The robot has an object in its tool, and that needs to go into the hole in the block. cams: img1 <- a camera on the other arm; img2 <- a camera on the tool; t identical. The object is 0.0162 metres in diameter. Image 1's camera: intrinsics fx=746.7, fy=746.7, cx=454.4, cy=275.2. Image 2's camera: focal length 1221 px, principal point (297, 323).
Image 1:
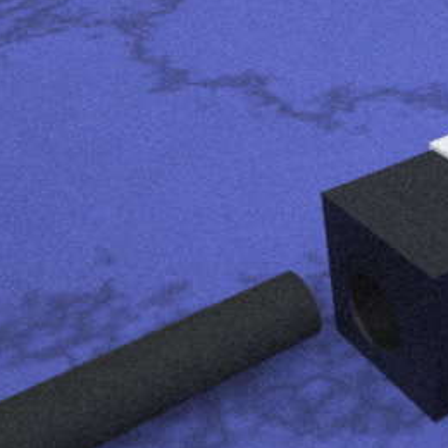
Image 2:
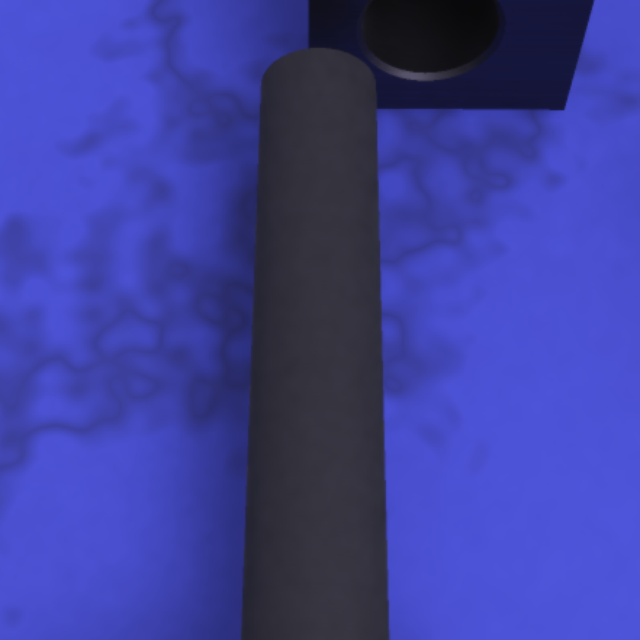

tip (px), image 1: (302, 302)
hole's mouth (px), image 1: (372, 313)
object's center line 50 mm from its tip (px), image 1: (82, 408)
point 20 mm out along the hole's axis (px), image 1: (294, 353)
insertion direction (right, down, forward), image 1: [0.76, -0.39, 0.52]
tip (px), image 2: (318, 87)
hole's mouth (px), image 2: (430, 30)
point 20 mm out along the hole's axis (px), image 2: (435, 141)
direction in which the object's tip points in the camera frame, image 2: [0.01, -0.87, 0.49]
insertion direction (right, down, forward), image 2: [0.02, -0.86, 0.50]
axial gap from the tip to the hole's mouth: 8.7 mm
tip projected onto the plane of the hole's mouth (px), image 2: (319, 40)
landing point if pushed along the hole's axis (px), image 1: (334, 287)
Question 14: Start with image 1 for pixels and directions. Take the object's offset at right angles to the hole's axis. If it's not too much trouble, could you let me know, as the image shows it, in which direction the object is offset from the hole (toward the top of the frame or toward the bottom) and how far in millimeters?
Toward the top of the frame, 9.3 mm
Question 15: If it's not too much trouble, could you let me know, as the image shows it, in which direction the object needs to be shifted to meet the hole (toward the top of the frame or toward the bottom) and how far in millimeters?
Toward the bottom of the frame, 9.3 mm
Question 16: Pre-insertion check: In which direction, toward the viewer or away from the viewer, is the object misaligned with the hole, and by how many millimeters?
Away from the viewer, 13.0 mm
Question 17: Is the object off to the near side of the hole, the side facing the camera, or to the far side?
far
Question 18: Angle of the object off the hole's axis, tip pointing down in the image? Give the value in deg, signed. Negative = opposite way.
-1
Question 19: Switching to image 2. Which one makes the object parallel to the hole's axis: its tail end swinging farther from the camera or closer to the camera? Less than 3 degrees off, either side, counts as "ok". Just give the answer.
ok
